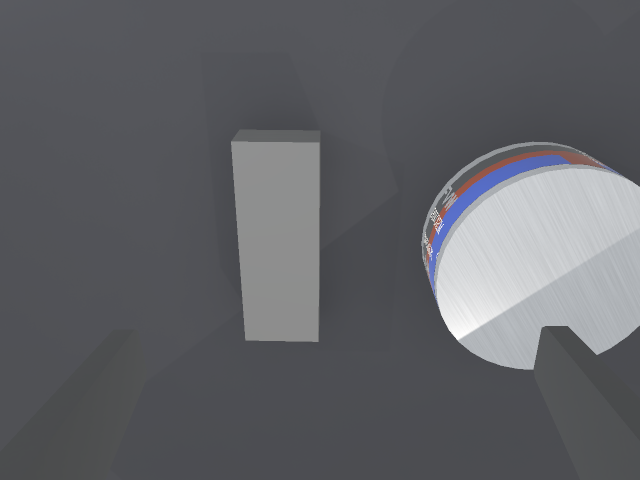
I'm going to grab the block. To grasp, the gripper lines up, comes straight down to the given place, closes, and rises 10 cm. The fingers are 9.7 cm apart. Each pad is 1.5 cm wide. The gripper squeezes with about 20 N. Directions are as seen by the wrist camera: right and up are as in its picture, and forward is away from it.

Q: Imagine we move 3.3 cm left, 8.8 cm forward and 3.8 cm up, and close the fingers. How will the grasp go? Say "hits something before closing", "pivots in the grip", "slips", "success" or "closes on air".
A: success

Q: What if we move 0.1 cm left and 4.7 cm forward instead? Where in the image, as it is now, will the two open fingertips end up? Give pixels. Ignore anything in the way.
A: (188, 320) and (473, 318)

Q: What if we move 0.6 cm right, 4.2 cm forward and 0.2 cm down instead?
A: (204, 328) and (499, 325)

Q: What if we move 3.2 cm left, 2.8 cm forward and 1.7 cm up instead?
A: (70, 273) and (389, 269)
